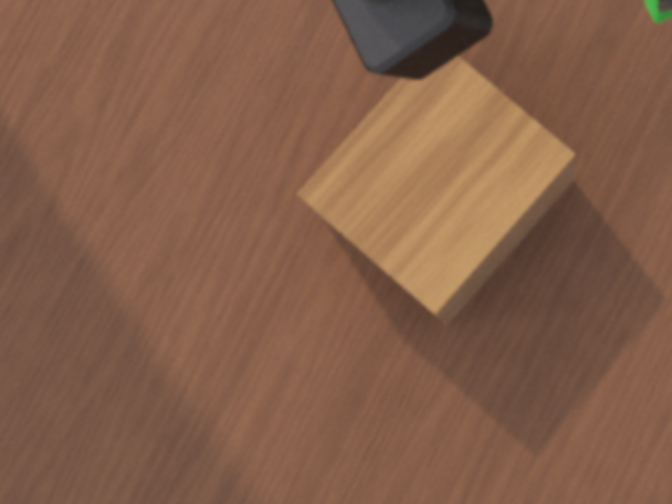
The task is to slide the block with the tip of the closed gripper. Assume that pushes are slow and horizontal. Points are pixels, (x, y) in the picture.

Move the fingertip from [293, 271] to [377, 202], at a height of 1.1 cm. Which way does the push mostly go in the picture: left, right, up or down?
right

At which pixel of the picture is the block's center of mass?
[442, 186]

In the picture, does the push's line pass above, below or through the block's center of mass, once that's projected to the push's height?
Above it

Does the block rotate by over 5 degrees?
Yes.
